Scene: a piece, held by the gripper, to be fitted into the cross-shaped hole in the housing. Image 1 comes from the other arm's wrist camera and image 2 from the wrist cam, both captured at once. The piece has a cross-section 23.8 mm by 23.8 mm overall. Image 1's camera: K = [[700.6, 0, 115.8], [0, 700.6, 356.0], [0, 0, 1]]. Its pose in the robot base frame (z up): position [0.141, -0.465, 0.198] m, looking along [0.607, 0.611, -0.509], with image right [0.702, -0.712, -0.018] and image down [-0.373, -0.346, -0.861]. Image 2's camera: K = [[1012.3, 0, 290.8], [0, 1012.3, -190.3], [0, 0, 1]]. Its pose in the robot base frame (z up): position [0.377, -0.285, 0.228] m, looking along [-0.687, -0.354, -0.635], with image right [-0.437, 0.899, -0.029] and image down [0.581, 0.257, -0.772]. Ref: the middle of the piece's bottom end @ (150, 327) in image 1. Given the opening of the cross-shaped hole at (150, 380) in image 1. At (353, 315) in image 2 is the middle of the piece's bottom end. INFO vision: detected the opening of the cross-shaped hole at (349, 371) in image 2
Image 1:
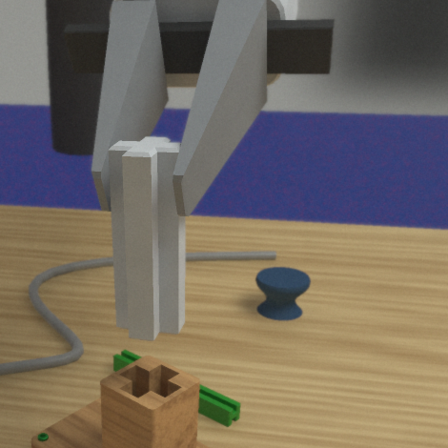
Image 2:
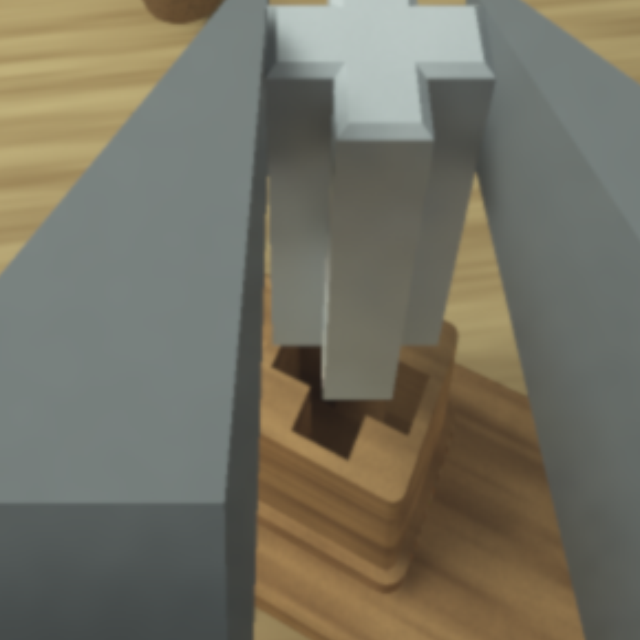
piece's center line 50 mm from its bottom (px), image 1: (148, 196)
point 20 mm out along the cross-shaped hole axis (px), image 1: (150, 335)
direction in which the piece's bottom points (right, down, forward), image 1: [0.04, 0.87, 0.49]
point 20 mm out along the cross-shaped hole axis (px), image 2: (350, 315)
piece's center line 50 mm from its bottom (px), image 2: (370, 125)
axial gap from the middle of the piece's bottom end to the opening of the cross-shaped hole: 22.9 mm
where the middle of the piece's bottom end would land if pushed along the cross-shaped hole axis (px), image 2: (351, 379)
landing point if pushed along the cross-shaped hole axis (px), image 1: (150, 378)
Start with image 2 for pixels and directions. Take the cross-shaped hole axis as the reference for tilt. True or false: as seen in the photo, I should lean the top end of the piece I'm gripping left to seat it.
True
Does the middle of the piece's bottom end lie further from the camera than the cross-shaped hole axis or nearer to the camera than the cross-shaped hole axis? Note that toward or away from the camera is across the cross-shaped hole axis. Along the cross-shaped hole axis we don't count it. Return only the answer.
nearer
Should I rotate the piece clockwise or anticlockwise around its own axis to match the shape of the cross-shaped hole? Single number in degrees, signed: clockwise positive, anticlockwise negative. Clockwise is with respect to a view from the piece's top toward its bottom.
26
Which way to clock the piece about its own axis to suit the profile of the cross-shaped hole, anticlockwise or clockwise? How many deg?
clockwise, 26°
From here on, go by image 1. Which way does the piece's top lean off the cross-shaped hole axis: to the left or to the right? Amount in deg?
left, 1°
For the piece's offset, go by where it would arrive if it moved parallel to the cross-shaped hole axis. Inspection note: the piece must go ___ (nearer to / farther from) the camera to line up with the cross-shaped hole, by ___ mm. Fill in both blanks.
Nearer to, 1.3 mm
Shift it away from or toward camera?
Toward
